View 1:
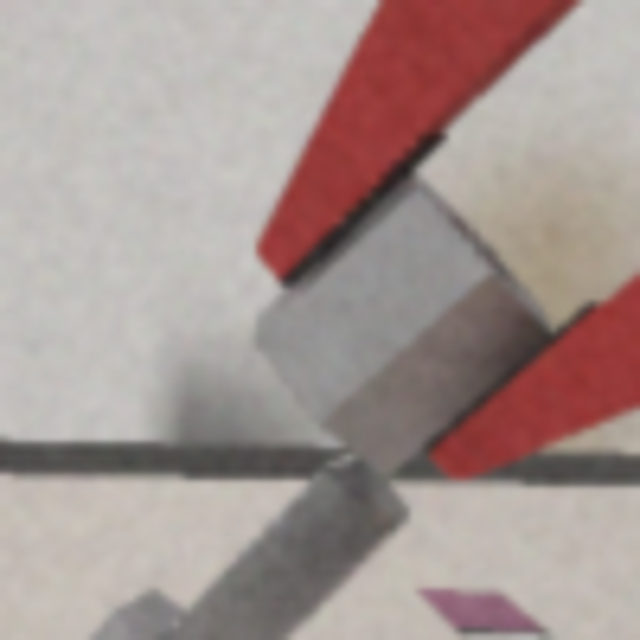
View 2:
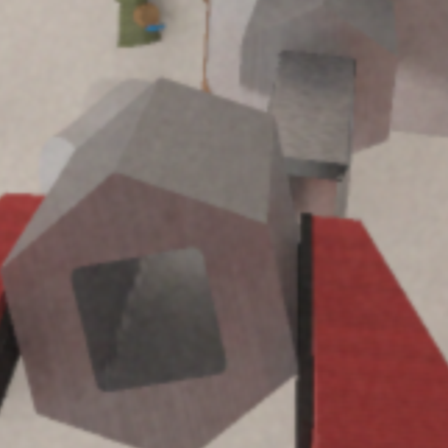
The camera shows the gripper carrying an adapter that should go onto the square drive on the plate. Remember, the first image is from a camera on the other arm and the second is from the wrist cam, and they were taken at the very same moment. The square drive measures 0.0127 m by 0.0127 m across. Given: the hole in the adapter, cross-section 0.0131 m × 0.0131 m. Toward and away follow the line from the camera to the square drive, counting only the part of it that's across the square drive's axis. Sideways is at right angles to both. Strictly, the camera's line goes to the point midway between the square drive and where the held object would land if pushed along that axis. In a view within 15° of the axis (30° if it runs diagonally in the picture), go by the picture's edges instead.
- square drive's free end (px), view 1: (375,485)
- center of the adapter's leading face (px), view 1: (319,395)
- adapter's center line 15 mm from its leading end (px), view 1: (401,323)
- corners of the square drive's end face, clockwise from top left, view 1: (338,463), (359,453), (412,507), (393,520)
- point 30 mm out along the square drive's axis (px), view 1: (532,328)
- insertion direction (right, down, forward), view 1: [-0.62, 0.68, 0.40]
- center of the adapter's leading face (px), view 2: (186,188)
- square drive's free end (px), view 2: (297,209)
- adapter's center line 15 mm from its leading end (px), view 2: (169,246)
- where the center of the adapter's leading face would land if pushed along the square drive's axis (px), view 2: (190,178)
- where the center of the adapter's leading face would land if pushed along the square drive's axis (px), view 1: (306,408)

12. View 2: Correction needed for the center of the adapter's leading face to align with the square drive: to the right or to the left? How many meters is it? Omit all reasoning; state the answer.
0.0146 m right

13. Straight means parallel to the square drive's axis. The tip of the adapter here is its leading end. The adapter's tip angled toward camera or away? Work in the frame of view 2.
away

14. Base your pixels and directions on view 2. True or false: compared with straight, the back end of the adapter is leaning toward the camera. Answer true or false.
true

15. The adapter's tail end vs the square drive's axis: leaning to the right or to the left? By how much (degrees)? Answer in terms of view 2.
3 deg right

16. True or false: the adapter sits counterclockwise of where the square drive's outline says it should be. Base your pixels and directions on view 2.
True.
